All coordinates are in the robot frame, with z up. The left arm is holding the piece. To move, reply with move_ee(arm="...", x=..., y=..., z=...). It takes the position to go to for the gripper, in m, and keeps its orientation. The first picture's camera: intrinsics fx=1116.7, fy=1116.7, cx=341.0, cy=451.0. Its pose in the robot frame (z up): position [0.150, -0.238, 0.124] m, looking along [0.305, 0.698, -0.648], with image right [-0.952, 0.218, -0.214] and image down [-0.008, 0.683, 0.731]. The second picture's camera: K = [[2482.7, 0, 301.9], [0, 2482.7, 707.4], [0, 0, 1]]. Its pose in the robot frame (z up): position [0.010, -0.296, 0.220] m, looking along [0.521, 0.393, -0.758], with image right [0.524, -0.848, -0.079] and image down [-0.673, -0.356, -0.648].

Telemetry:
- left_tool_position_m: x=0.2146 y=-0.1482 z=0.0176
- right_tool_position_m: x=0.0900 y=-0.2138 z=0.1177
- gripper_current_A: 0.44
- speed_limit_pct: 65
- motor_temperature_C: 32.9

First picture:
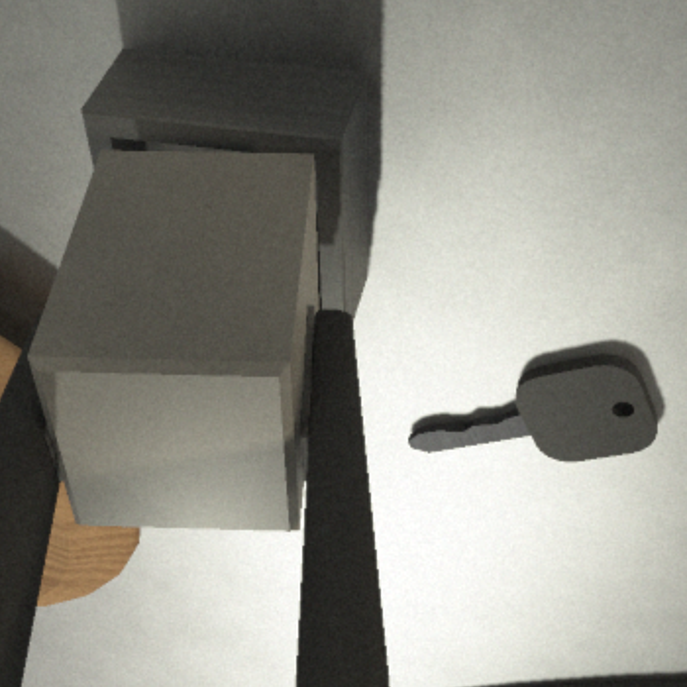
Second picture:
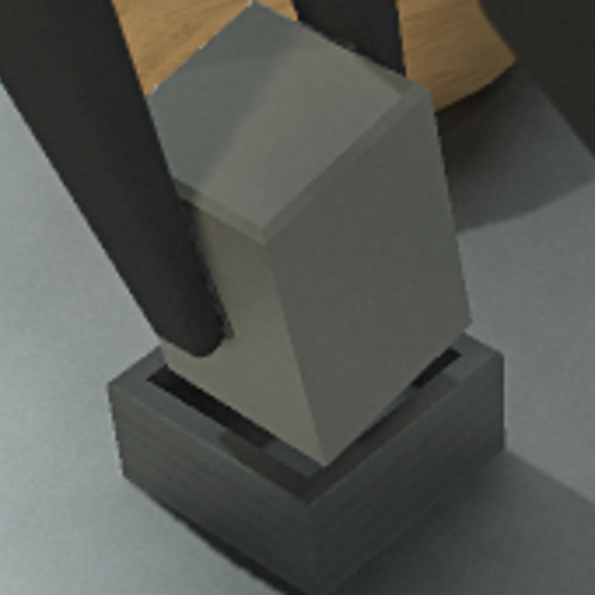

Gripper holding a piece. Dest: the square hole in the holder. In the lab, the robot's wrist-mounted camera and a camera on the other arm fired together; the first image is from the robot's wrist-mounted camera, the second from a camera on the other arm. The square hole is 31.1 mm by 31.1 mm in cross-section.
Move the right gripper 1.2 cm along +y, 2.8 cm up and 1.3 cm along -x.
move_ee(arm="right", x=0.0770, y=-0.2018, z=0.1457)
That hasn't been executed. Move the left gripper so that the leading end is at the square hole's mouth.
move_ee(arm="left", x=0.2182, y=-0.1426, z=0.0097)
